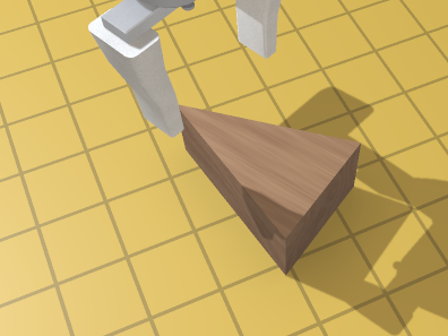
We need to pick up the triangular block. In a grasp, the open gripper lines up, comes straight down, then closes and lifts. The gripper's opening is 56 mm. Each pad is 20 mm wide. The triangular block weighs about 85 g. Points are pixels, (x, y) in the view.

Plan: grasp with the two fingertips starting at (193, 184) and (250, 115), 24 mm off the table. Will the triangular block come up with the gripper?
Yes.
